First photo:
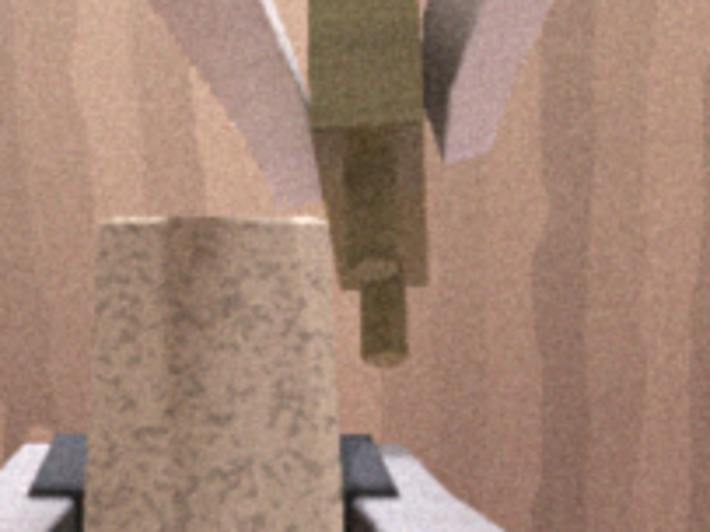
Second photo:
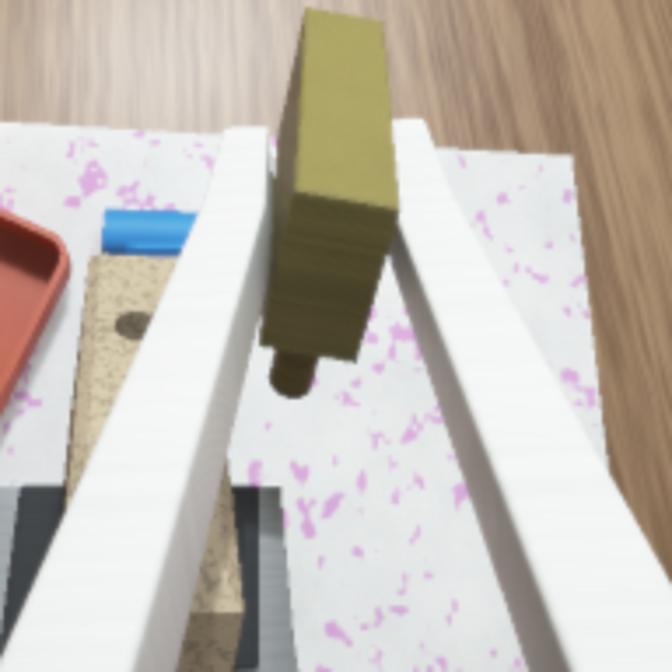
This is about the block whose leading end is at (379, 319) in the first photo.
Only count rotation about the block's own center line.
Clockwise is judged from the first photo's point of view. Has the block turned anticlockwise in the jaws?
yes
